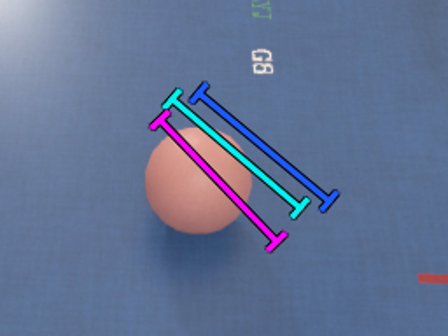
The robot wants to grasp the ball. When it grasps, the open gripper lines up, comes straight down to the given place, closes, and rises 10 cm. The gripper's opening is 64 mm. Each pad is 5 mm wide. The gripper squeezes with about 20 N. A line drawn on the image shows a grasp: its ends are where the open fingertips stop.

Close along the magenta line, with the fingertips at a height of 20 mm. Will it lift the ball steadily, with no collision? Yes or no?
Yes
